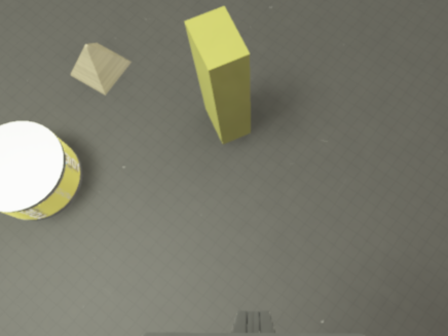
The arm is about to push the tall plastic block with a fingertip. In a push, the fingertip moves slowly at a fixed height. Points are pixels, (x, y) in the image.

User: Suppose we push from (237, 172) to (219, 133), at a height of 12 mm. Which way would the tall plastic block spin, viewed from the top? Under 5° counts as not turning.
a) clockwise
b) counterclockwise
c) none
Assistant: a
